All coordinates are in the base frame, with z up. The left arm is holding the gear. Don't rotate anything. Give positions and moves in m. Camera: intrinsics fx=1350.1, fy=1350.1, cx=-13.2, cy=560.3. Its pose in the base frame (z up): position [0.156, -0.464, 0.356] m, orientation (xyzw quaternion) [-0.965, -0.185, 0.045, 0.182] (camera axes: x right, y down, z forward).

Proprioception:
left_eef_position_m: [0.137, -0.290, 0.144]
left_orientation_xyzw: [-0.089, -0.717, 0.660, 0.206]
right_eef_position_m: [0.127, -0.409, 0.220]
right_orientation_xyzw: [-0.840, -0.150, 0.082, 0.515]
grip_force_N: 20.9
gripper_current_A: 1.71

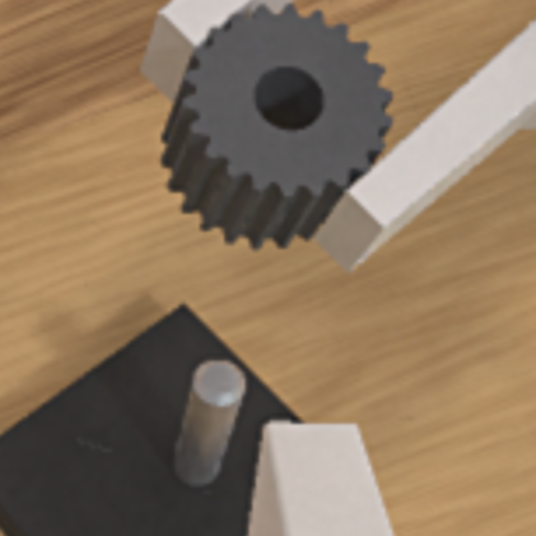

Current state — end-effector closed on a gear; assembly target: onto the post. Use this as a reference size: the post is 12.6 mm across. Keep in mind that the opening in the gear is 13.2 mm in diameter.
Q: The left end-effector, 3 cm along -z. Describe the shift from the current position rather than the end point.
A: [0.000, 0.000, -0.030]

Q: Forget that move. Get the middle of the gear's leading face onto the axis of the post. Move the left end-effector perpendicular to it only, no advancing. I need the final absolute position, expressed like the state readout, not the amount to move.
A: [0.143, -0.301, 0.144]

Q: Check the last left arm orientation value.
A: [-0.089, -0.717, 0.660, 0.206]
